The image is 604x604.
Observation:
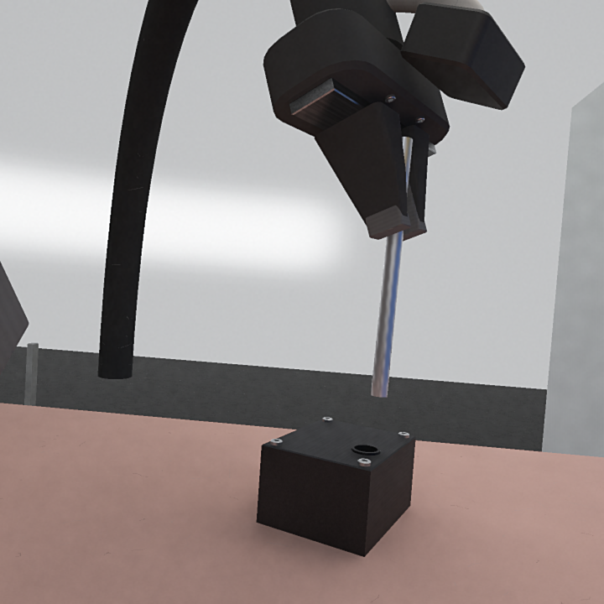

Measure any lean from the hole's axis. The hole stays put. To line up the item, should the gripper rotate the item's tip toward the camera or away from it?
Rotate the tip 3° away from the camera.
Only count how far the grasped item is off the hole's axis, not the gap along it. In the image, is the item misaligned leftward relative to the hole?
No
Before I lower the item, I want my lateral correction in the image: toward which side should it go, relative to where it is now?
The left.
